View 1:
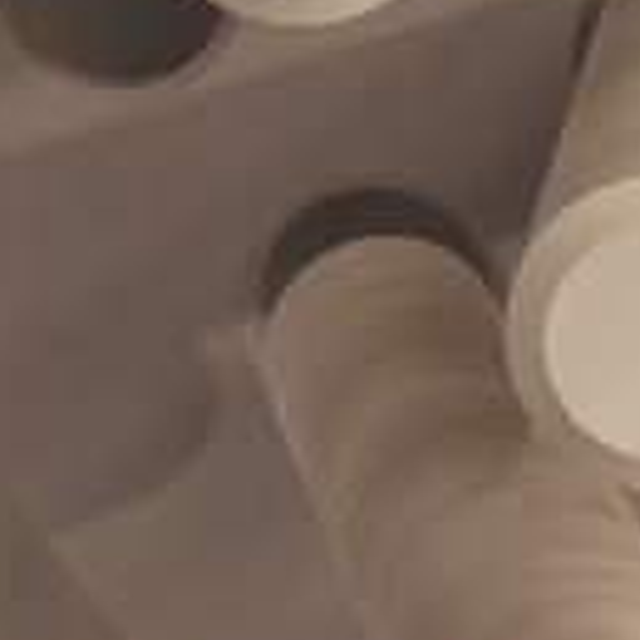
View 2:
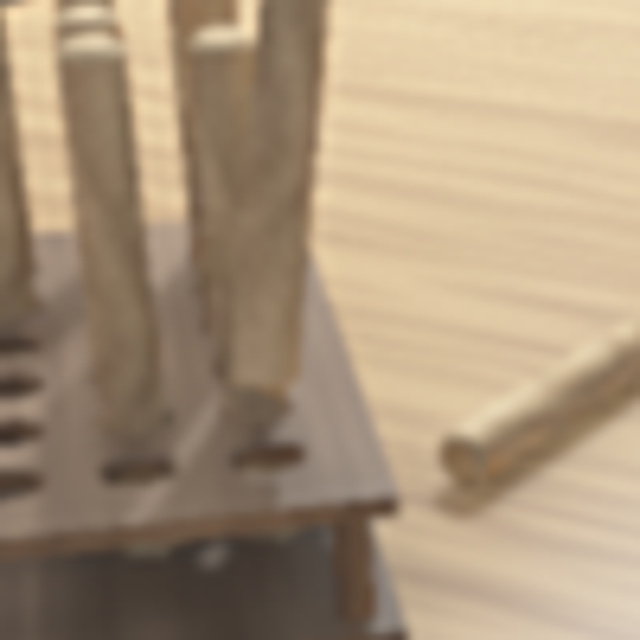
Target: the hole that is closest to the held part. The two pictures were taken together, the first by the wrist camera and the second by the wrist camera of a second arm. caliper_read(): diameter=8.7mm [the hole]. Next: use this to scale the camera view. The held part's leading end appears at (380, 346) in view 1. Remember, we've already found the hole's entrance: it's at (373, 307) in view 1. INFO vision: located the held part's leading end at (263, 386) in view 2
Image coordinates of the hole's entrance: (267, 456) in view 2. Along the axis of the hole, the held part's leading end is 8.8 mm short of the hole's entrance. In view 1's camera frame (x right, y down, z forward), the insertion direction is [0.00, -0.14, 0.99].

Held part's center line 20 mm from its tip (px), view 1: (466, 510)
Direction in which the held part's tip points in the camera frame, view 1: [-0.23, -0.18, 0.96]
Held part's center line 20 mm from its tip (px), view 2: (276, 224)
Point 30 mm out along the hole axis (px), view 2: (247, 224)
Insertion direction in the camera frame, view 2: [-0.01, 0.90, 0.44]
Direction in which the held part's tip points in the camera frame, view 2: [-0.13, 0.96, 0.25]
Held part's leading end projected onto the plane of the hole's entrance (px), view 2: (269, 452)
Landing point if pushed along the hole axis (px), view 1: (403, 294)
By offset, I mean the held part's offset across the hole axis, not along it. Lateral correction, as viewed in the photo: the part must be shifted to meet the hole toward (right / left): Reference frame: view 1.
Left
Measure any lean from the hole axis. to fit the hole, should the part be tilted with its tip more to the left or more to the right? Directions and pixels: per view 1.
right
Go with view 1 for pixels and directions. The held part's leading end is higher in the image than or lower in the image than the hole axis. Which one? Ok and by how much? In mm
1 mm higher
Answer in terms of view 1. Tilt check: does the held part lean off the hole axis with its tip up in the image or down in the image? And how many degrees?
2.4° up
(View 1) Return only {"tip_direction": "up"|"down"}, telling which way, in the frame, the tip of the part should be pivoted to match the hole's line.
{"tip_direction": "down"}
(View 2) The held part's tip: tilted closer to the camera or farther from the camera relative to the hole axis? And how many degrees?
9.4° closer
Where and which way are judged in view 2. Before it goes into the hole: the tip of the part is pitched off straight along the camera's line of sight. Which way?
Toward the lens
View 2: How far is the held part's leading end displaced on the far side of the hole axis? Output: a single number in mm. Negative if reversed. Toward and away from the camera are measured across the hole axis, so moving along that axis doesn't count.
1
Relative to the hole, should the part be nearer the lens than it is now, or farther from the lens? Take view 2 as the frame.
Nearer
